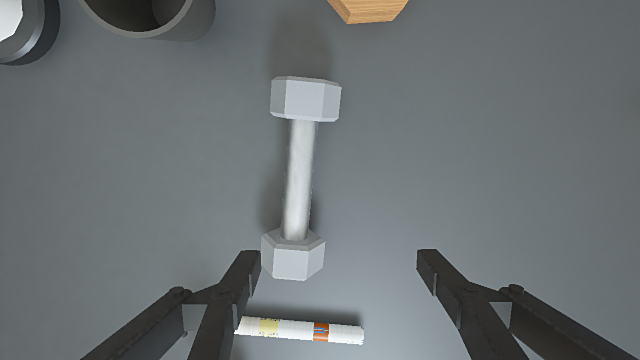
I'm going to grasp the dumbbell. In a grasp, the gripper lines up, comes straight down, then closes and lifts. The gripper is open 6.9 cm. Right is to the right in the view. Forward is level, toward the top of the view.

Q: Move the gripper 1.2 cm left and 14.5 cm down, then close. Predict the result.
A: It's held firmly, and lifts cleanly.

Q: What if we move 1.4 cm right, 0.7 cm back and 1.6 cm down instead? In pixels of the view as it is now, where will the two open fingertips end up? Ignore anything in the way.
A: [295, 260] and [435, 259]

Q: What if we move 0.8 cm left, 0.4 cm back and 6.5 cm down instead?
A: [264, 222] and [374, 221]

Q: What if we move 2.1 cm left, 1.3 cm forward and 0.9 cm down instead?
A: [217, 225] and [367, 224]

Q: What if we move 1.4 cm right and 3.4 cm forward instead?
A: [291, 184] and [454, 184]
